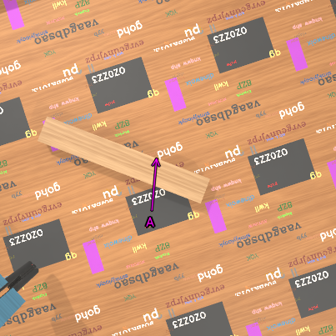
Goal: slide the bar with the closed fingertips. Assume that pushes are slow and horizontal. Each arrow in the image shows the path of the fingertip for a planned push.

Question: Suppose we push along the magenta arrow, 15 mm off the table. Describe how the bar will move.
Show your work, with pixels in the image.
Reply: The push goes from (151, 210) to (156, 158).
In the image, it goes mostly up.
The center of mass is at (124, 160).
The push's line passes right of the center of mass.
Pushing up, right of the center of mass, turns it counterclockwise.
Answer: It slides, and turns counterclockwise by about 20° (seen from above).
